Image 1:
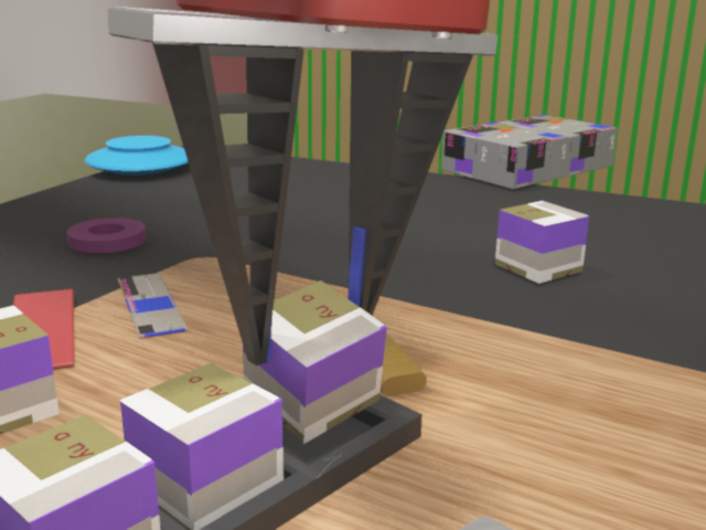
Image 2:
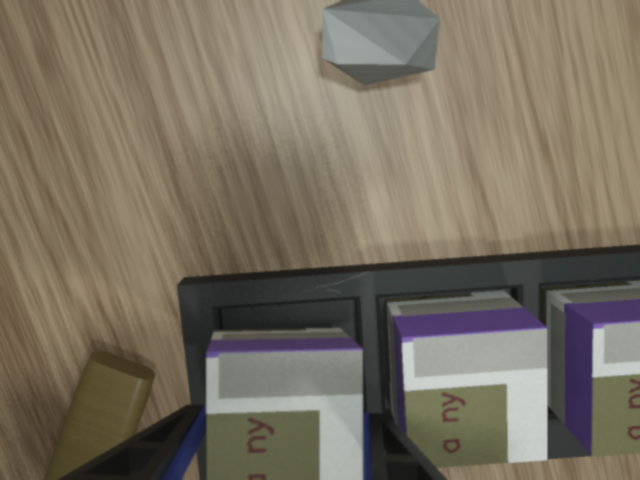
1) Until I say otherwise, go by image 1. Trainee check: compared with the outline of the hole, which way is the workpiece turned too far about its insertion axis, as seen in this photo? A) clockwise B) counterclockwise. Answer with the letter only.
A
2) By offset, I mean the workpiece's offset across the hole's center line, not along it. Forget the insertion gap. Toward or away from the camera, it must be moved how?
Toward the camera
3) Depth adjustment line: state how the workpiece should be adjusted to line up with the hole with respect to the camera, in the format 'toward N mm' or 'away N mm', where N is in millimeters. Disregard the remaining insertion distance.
toward 4.0 mm
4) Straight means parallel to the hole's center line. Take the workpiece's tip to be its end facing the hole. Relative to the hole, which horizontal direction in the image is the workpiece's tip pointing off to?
Left
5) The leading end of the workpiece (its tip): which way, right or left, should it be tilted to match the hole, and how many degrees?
Right, 2°
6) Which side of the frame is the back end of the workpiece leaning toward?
Right
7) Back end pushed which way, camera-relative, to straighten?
Away from the camera.
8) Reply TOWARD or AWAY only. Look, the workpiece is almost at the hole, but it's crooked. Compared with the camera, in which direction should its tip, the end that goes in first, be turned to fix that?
TOWARD
